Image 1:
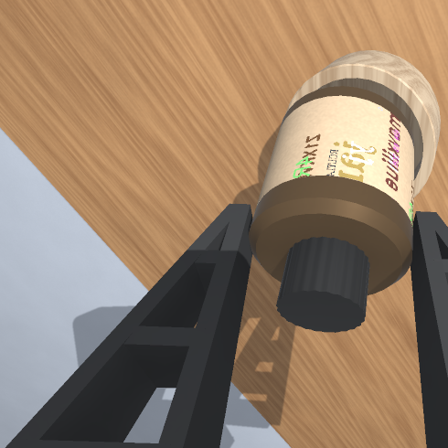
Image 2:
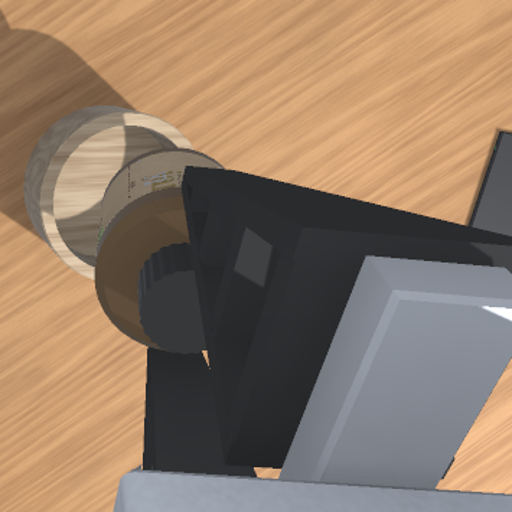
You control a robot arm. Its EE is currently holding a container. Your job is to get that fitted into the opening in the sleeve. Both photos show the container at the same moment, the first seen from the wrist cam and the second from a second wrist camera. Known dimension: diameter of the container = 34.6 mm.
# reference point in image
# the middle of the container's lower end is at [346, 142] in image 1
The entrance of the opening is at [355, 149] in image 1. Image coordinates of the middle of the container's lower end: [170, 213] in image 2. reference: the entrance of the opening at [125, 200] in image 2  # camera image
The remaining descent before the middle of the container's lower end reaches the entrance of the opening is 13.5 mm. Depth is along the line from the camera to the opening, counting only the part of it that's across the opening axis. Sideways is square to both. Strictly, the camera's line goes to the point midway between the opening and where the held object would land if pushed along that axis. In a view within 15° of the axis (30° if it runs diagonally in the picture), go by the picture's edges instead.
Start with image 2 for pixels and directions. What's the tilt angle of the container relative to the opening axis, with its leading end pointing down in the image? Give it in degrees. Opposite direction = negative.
-17
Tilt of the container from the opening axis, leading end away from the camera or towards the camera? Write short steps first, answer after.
Leading end at [170, 213]
30 mm back along its center line: [179, 265]
If it were straight, that would be at [229, 246]
The difference has a component of 27.2 px towards the camera
At about 4.18 px/mm, that's 27.2 / 4.18 = 6.5 mm
Its rear end leans asin(6.5 / 30) = 13° that way, so its leading end points away from the camera
Answer: away
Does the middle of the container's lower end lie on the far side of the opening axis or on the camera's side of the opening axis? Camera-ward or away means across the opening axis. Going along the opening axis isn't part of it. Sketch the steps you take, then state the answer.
Image 2: leading end at [170, 213], opening at [125, 200]
Image 1: leading end at [346, 142], opening at [355, 149]
Let g be the gap along the axis, d the offset away from image 2's camera, and s the offset downward in image 2
s ≈ -3.1 mm
In image 2 it looks 11.0 mm out along the axis: 0.4 g + 0.92 d + 0.02 s = 11.0
In image 1 it looks -0.2 mm out along the axis: 0.41 g - 0.91 d + 0.03 s = -0.2
Solving: g = 13.4 mm, d = 6.2 mm
Answer: far side
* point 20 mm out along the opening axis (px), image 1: [338, 177]
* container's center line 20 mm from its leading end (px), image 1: [338, 199]
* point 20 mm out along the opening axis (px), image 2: [154, 218]
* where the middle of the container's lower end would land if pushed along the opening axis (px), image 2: [149, 201]
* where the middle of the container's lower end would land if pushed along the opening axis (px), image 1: [358, 126]
